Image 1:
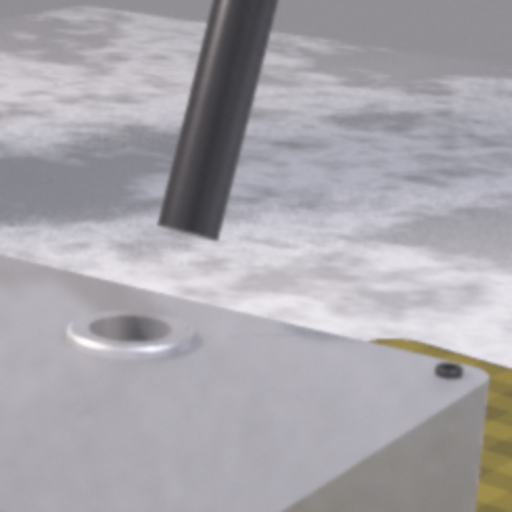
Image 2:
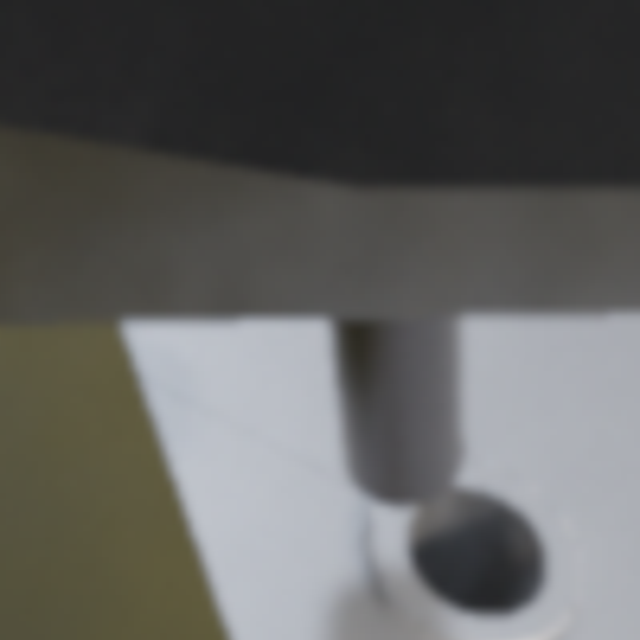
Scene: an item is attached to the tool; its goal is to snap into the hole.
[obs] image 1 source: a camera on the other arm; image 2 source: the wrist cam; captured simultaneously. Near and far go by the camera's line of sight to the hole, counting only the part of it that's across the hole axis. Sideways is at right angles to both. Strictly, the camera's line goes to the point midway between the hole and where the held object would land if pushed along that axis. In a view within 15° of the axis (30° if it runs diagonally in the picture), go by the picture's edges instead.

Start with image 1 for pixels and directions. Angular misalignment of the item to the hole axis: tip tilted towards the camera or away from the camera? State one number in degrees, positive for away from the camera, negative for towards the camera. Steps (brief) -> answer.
If it were straight, the item would be seen about 75° from end-on
It's seen about 92° from end-on
Its rear end leans 92 - 75 = 17° away from the camera, so its tip points towards the camera
Answer: -17

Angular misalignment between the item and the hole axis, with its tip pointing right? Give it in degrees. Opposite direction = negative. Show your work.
Tip at [187, 233]
30 mm back along its center line: [237, 32]
If it were straight, that would be at [194, 24]
The difference has a component of 45.5 px right
At about 7.03 px/mm, that's 45.5 / 7.03 = 6.5 mm
Its rear end leans asin(6.5 / 30) = 13° that way, so its tip points left
Answer: -13

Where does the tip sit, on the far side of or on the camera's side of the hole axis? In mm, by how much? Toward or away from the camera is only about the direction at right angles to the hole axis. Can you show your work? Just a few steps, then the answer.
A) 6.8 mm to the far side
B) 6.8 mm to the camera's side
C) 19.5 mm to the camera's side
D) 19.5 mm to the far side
Image 1: tip at [187, 233], hole at [130, 328]
Image 2: tip at [403, 452], hole at [477, 552]
Let g be the gap along the axis, d the offset away from image 1's camera, and s the offset to the right in image 1
s ≈ 7.9 mm
In image 1 it looks 14.1 mm out along the axis: 0.95 g + 0.31 d - 0.01 s = 14.1
In image 2 it looks 3.1 mm out along the axis: 0.61 g - 0.79 d + 0.09 s = 3.1
Solving: g = 12.7 mm, d = 6.8 mm
Answer: A

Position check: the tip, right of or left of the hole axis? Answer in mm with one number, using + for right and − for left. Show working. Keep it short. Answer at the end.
Tip at [187, 233], hole at [130, 328]
Gap along the axis ≈ 12.7 mm
Pushed straight in, it lands at [185, 316]
Its miss has a component of 54.2 px right
Scale that way ≈ 6.82 px/mm
Offset = 54.2 / 6.82 = 7.9 mm
Answer: 7.9

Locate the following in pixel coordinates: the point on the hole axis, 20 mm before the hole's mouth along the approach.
[133, 193]

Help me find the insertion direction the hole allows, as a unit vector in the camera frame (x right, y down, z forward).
[-0.06, 0.92, 0.38]

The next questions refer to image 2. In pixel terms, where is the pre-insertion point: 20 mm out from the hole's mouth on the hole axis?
[569, 413]

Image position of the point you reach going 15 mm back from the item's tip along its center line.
[397, 350]

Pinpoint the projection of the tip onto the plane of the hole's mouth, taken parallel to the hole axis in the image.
[352, 540]

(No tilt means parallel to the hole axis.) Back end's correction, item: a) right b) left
a
